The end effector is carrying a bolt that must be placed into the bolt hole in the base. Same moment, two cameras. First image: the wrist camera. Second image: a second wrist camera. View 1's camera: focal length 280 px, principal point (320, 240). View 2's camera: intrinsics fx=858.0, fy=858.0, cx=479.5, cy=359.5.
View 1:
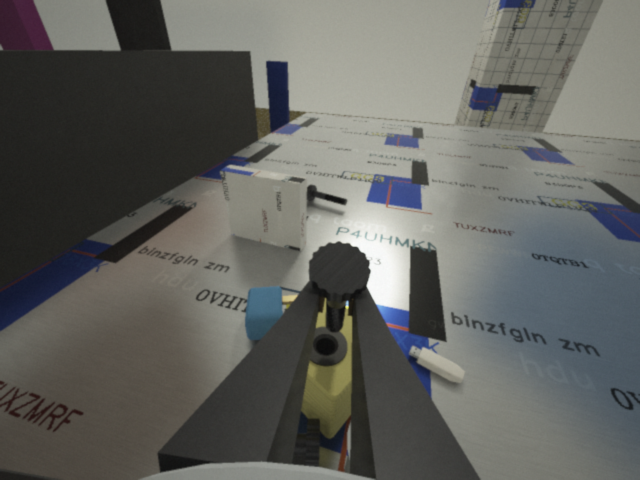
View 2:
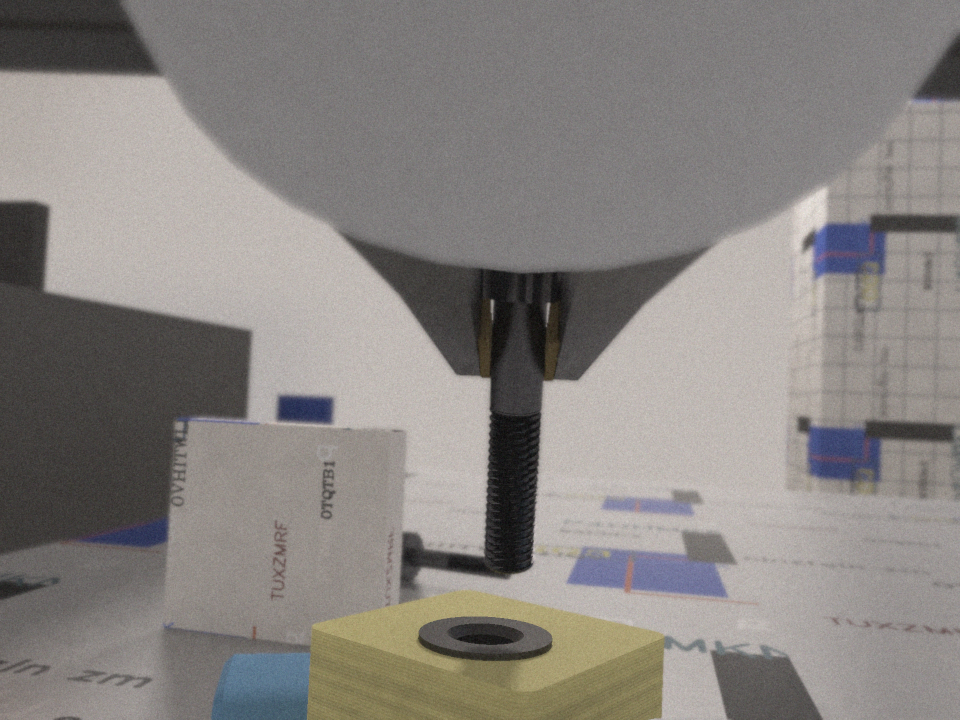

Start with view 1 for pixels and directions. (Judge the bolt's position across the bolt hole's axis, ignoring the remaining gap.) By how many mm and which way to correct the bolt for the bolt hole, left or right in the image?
3.9 mm left
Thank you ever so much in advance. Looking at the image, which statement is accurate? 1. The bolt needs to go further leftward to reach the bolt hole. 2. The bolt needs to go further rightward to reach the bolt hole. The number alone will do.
1
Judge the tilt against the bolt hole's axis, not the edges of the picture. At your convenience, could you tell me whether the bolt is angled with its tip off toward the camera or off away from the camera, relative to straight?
Away
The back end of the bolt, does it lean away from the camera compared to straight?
No
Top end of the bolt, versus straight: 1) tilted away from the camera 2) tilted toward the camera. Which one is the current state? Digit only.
2
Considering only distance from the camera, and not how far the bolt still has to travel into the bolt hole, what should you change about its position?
Move it closer to the camera
